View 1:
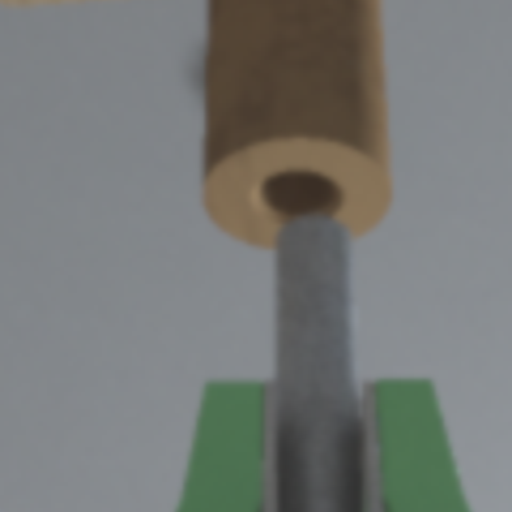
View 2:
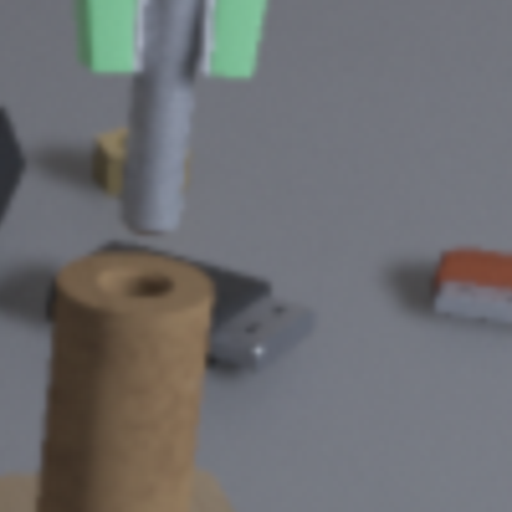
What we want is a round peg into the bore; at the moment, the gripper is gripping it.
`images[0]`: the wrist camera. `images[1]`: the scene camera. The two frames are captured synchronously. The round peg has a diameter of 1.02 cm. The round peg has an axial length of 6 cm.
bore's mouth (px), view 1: (297, 198)
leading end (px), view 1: (313, 228)
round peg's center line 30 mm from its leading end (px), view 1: (317, 434)
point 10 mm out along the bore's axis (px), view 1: (298, 260)
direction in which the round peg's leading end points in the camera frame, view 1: [-0.01, -0.88, 0.48]
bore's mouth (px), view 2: (135, 282)
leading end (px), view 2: (148, 228)
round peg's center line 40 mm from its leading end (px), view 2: (170, 8)
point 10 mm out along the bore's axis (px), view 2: (140, 228)
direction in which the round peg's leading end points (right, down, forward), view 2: [-0.14, 0.94, 0.30]
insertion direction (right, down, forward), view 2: [-0.14, 0.94, 0.30]
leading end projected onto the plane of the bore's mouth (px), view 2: (143, 272)
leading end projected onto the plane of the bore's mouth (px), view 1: (312, 178)

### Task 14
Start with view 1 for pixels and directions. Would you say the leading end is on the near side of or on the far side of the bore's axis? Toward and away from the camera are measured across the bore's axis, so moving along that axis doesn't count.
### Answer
near side

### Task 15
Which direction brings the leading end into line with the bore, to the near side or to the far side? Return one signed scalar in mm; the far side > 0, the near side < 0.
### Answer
4

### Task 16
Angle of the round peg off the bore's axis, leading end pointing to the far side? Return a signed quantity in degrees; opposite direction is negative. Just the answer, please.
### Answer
0
